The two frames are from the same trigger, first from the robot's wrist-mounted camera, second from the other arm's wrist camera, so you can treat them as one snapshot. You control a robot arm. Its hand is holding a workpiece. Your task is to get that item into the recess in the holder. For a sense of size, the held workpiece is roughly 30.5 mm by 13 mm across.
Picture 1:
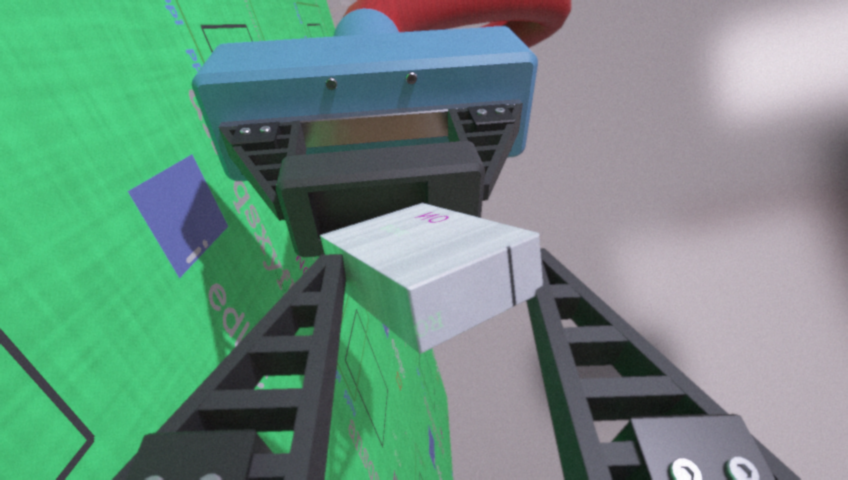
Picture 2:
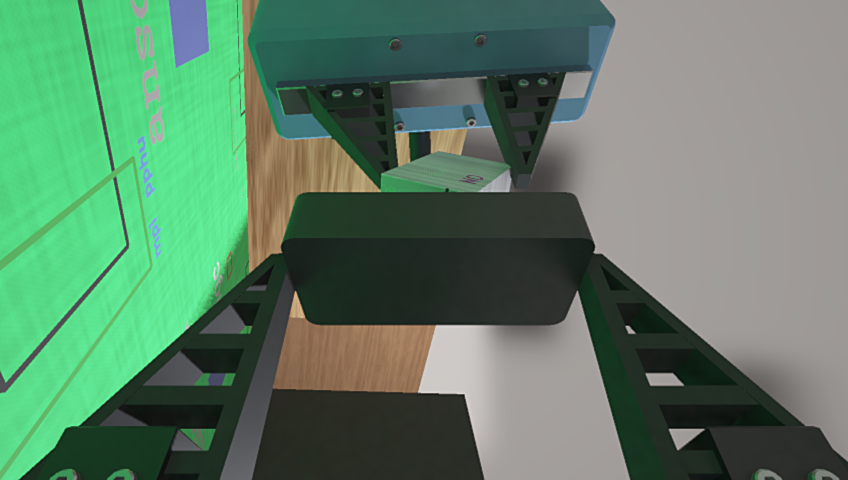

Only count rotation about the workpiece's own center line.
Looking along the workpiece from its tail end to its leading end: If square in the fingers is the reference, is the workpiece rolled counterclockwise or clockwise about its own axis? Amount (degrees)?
counterclockwise, 9 deg
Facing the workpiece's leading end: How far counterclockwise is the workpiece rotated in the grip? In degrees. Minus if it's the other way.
-9
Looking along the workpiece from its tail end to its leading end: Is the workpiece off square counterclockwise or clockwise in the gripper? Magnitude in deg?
counterclockwise, 9 deg
